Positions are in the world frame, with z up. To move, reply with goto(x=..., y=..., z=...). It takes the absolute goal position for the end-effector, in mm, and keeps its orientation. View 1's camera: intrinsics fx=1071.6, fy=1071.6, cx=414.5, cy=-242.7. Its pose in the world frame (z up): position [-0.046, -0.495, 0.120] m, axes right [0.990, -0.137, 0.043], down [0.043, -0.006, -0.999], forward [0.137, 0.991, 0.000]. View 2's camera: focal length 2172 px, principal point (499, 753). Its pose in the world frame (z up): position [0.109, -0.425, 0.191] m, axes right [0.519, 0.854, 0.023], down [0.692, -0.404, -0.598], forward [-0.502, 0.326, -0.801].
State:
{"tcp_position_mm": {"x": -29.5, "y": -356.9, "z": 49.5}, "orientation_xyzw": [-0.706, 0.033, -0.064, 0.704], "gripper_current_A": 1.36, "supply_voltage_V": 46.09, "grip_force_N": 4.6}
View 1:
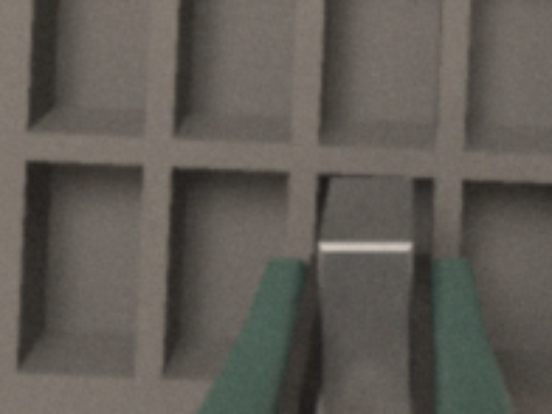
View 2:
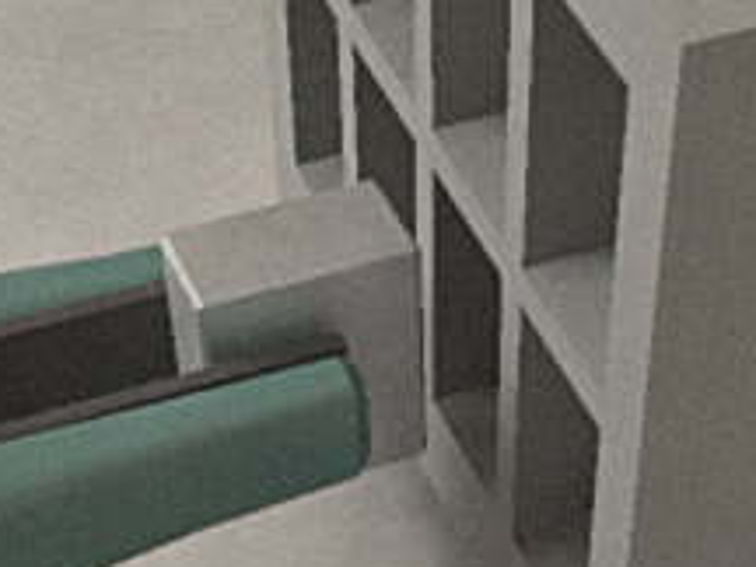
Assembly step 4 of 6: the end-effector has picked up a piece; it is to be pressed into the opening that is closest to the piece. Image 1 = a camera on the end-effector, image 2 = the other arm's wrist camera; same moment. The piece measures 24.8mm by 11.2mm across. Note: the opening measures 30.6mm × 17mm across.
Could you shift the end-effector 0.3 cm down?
goto(x=-29.5, y=-356.9, z=46.5)
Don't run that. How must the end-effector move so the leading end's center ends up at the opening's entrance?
goto(x=-28.8, y=-350.5, z=44.1)
